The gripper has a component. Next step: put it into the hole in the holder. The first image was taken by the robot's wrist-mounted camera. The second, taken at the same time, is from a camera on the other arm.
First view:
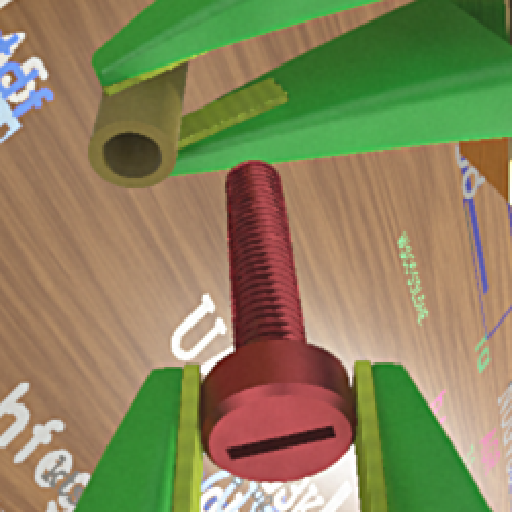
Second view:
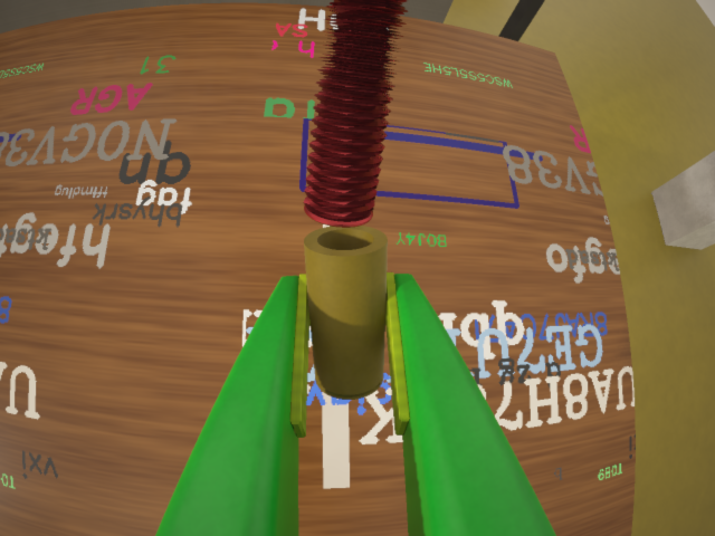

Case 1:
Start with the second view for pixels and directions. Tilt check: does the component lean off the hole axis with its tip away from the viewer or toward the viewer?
Away
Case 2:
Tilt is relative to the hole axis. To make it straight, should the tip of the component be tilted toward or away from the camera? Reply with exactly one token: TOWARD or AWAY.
TOWARD
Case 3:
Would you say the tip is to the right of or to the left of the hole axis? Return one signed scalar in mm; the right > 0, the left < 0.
-1
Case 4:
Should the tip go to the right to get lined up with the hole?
Yes
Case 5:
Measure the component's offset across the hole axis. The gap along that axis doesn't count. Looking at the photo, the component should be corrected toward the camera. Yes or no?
No
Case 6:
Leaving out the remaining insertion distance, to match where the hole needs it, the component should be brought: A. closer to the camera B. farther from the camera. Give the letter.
B
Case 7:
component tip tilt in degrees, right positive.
-8
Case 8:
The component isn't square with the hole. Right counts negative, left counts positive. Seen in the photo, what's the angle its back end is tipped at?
-8°
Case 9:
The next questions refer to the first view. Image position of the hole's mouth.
[131, 156]
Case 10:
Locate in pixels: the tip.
[253, 182]
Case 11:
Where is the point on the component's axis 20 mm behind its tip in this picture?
[262, 272]
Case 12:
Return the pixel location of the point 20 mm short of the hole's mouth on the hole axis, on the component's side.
[114, 250]
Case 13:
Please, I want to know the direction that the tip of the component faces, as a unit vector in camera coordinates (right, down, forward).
[-0.09, -0.73, 0.68]
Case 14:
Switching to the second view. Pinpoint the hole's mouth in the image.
[345, 238]
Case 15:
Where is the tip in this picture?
[338, 213]
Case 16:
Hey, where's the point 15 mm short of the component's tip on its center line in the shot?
[356, 77]
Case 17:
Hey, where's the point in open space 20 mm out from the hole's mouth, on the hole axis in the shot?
[342, 117]
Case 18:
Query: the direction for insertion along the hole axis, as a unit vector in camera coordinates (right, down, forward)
[0.01, 0.90, 0.44]
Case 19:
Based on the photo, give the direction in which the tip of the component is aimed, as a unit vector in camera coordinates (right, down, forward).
[-0.14, 0.84, 0.52]
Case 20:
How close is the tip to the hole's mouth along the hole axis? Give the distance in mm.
11 mm
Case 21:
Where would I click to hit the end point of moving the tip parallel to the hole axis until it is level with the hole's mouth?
[340, 297]
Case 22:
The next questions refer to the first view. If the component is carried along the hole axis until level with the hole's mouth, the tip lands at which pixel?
[253, 134]
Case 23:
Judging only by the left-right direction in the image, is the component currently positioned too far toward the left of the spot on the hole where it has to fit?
No
